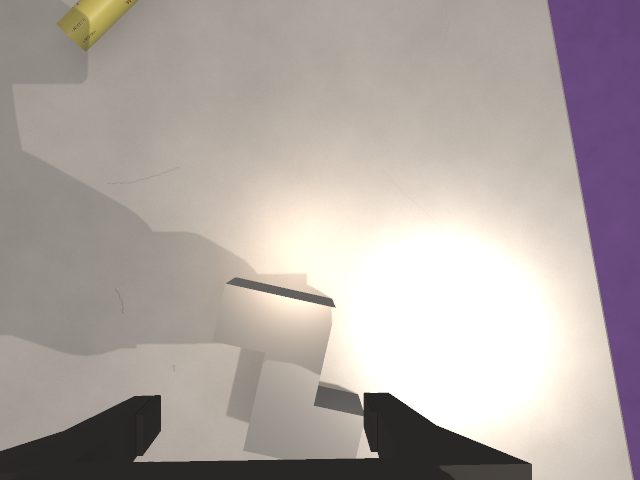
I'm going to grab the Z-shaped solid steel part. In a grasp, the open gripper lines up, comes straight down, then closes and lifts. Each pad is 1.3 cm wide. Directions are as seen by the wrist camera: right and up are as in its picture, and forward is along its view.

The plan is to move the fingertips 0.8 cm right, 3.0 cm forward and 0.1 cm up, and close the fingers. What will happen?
The fingers miss it, and close on air.
